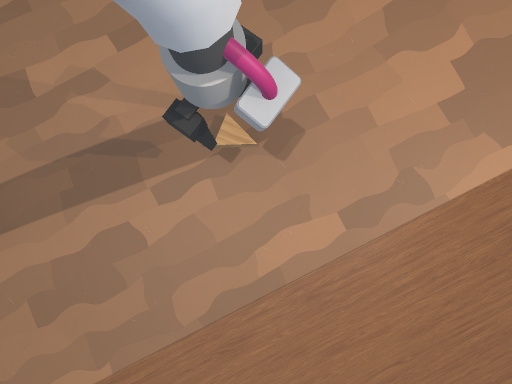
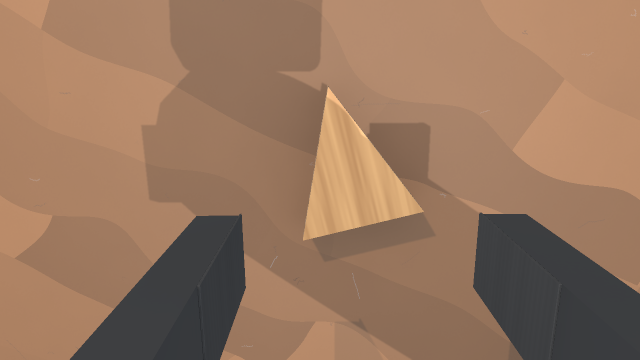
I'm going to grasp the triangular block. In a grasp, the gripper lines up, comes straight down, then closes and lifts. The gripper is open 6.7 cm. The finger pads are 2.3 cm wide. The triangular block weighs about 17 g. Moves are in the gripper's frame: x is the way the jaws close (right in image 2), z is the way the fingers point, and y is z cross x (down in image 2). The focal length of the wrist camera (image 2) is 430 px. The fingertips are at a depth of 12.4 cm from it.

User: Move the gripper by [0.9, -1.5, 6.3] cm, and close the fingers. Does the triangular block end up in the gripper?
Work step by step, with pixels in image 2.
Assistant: Open fingertips: [290, 158] and [449, 156]
Their height above the table: 1.3 cm
Way in: clear.
The fingers overlap it by 0.5 cm from their tips.
Width at the pads: 3.8 cm
Once gripped, the pads press on it about 25° from head-on.
Weight: about 17 g
Center of mass: [350, 177], 0.8 cm horizontally from the middle of where it's gripped
The pads can hold that.
Answer: Yes

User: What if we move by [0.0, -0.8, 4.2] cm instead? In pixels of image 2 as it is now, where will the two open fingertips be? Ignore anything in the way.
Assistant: [262, 187] and [439, 186]

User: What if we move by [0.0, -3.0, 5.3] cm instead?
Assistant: [264, 125] and [435, 123]
